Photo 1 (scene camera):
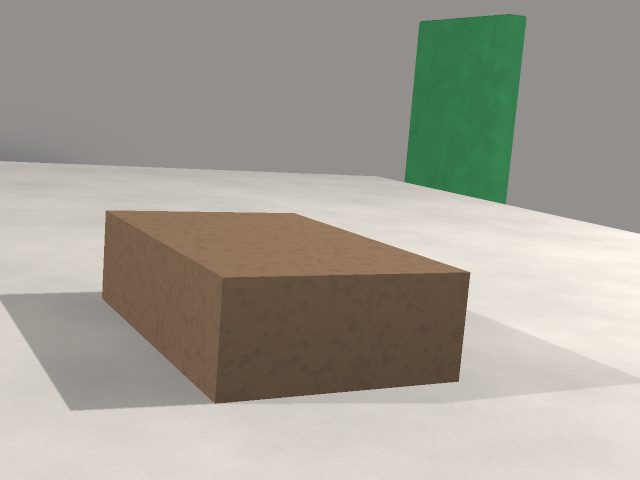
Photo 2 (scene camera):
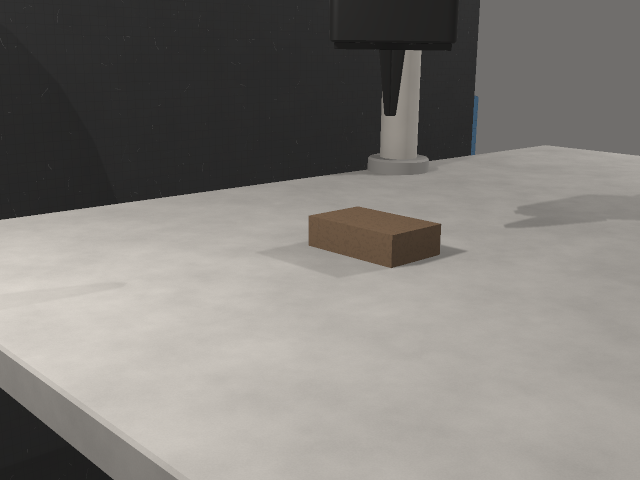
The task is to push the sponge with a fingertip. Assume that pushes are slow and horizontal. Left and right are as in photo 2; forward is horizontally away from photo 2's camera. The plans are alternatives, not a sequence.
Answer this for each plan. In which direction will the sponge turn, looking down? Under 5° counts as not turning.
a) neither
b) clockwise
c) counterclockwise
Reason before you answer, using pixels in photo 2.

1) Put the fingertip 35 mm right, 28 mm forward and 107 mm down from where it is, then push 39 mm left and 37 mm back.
Center of mass: (373, 234)
Path: (420, 226) to (382, 235)
The line of the push goes through the center of mass.
That leaves almost no lever to turn it.
Answer: a

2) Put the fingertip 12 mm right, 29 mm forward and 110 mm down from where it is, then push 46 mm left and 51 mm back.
Center of mass: (373, 234)
Path: (395, 229) to (349, 241)
Looking along the push, its line passes 13 mm right of the center of mass.
Pushing on the right turns it counterclockwise.
Answer: c

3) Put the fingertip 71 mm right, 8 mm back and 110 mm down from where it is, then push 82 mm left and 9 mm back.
Center of mass: (373, 234)
Path: (464, 239) to (375, 241)
The line of the push goes through the center of mass.
The fingertip meets that side 37° from head-on, so it slides along it, and the force ends up left of the center of mass.
That turns it clockwise.
Answer: b

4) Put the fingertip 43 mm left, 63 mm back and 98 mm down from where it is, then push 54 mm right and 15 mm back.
Center of mass: (373, 234)
Path: (341, 239) to (407, 244)
Looking along the push, its line passes 52 mm right of the center of mass.
Pushing on the right turns it counterclockwise.
Answer: c

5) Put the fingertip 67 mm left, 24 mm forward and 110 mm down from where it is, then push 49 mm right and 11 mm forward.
Center of mass: (373, 234)
Path: (313, 228) to (364, 226)
Looking along the push, its line passes 54 mm left of the center of mass.
Pushing on the left turns it clockwise.
Answer: b
